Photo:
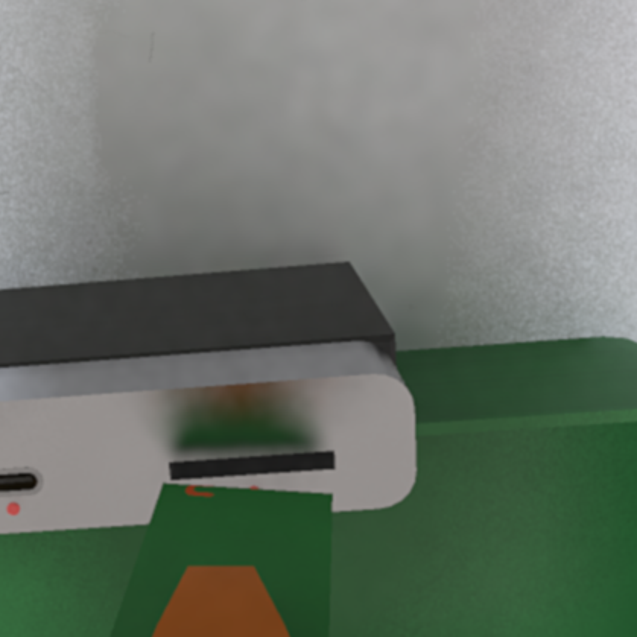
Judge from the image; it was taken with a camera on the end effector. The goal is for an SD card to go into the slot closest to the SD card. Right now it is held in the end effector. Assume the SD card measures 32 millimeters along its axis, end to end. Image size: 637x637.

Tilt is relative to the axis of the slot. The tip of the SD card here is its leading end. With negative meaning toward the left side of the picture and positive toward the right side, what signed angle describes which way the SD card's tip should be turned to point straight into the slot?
-6°

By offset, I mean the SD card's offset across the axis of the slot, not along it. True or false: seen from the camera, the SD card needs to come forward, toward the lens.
True

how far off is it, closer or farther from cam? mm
farther, 0.7 mm

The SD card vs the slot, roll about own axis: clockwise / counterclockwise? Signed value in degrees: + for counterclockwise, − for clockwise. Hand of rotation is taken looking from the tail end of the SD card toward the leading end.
-5

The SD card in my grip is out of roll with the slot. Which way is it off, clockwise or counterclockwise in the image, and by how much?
Clockwise, by 5°.

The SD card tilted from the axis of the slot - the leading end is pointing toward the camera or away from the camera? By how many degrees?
toward, 8°

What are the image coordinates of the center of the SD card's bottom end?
[247, 493]

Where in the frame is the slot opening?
[251, 465]

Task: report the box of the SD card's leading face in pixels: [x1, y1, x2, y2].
[163, 482, 332, 505]

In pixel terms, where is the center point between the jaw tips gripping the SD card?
[220, 602]

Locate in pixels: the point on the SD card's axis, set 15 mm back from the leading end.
[234, 560]

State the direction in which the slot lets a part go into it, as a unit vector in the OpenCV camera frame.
[0.02, -0.27, 0.96]

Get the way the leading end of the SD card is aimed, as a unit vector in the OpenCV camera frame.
[0.13, -0.40, 0.91]

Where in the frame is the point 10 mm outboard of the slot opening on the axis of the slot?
[252, 495]

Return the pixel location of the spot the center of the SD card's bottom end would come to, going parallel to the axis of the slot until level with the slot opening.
[246, 469]

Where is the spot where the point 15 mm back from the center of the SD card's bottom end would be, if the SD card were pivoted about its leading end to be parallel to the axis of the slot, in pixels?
[247, 546]
